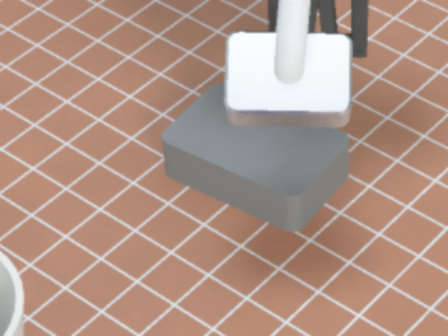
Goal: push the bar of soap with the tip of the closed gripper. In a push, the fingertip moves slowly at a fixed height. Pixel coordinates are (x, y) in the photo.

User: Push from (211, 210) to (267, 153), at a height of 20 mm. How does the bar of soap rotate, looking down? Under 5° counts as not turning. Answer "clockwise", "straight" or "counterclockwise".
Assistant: counterclockwise
